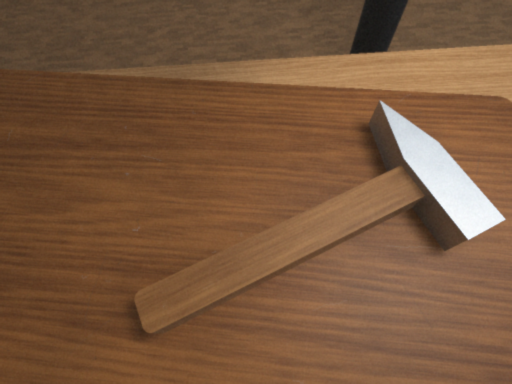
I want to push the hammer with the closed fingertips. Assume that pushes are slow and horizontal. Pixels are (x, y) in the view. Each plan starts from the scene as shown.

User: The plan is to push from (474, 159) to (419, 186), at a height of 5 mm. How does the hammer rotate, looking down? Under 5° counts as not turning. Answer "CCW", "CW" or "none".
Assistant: none

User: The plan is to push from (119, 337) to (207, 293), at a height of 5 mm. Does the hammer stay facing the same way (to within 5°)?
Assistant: Yes

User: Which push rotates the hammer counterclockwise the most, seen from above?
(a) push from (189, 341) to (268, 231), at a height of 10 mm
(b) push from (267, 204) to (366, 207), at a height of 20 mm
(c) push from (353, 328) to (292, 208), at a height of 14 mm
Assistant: (b)

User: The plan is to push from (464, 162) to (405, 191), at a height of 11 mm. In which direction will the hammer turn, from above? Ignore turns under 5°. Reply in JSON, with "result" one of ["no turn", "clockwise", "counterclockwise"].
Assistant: {"result": "no turn"}
